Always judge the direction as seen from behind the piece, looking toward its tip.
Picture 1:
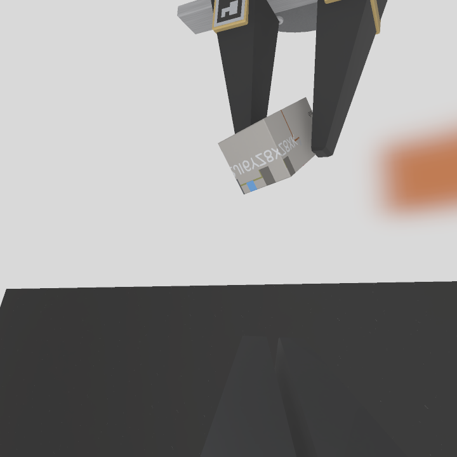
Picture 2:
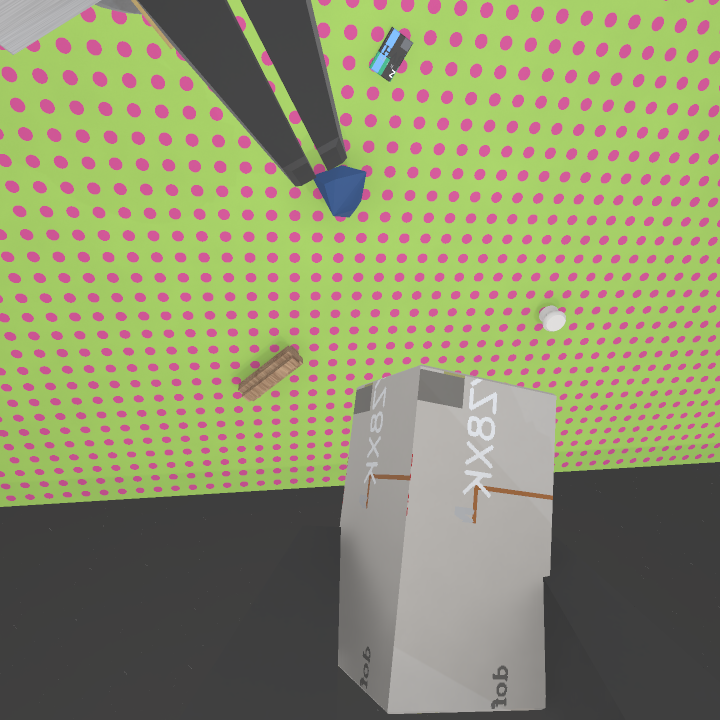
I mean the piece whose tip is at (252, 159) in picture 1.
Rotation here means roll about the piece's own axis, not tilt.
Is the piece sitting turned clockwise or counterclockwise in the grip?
Clockwise
